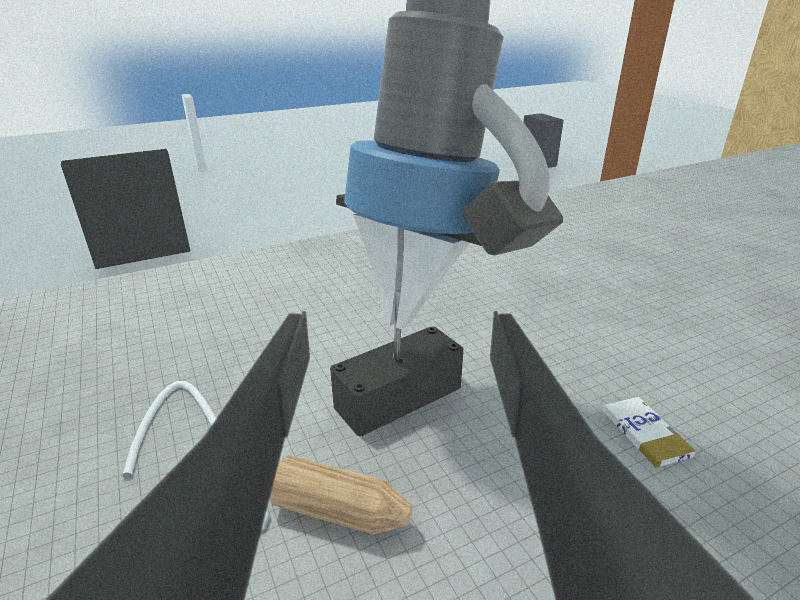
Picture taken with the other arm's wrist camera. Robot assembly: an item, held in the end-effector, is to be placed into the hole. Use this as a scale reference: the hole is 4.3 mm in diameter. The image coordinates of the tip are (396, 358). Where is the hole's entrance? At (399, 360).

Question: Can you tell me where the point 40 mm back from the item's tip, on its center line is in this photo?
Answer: (398, 305)
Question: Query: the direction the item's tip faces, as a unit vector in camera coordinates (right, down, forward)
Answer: [-0.03, 0.85, 0.53]
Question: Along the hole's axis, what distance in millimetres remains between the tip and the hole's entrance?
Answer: 2.1 mm
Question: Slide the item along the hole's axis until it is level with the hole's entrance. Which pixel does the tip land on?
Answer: (396, 361)
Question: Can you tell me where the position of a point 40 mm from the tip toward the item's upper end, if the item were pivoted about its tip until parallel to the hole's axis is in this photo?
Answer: (396, 304)
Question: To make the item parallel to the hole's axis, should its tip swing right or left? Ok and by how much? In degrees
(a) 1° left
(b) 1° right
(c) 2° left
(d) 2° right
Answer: d
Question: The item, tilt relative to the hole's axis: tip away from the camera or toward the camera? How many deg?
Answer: away, 2°
